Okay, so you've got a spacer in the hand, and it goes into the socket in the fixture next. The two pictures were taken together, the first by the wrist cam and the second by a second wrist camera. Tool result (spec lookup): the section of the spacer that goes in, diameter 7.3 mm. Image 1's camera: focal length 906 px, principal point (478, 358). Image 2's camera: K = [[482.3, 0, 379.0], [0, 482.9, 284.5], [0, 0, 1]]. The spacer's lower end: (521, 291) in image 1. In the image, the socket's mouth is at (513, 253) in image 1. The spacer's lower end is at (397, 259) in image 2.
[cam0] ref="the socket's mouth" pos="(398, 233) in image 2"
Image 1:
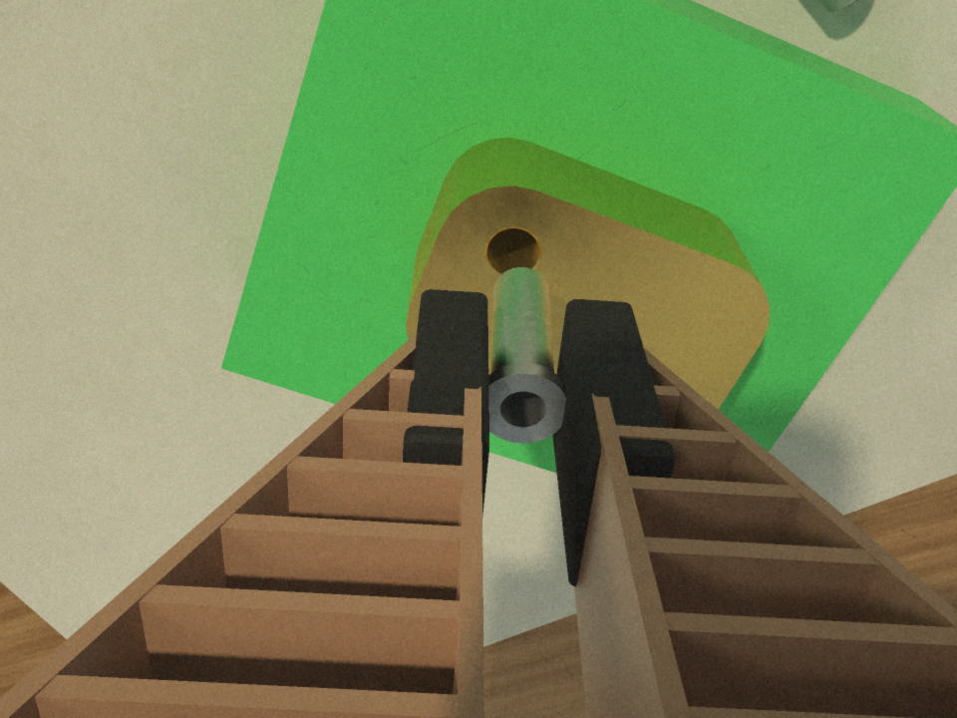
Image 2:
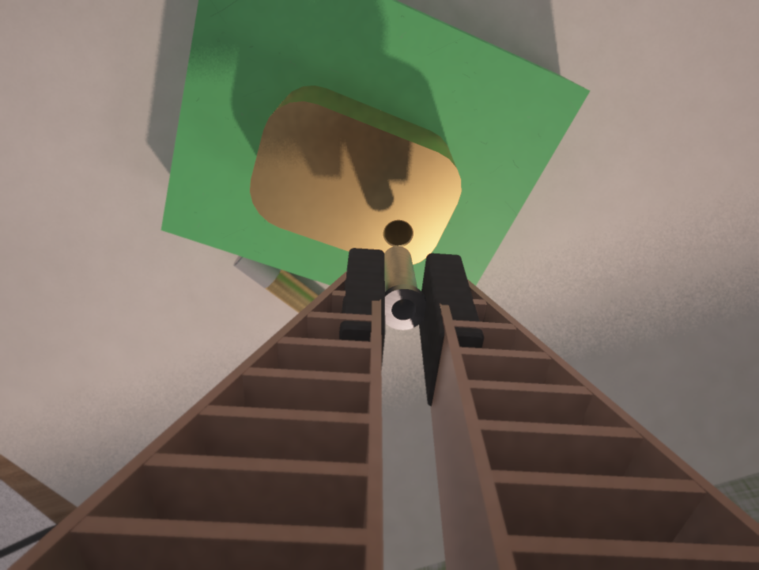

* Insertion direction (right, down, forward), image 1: [0.00, -0.53, 0.85]
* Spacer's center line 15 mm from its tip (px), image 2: (400, 287)
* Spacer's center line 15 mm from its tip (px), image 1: (522, 358)
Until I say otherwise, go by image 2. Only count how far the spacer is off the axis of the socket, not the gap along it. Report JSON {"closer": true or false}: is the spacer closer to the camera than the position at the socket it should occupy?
{"closer": false}
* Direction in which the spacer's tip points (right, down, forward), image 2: [-0.02, -0.47, 0.88]
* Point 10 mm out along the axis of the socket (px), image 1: (515, 285)
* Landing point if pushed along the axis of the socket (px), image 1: (518, 248)
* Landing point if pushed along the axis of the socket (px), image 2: (395, 236)
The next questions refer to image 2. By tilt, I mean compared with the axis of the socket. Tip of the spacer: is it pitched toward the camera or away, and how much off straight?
Away, 4°
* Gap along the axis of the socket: 12.9 mm
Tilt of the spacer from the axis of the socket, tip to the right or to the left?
Left
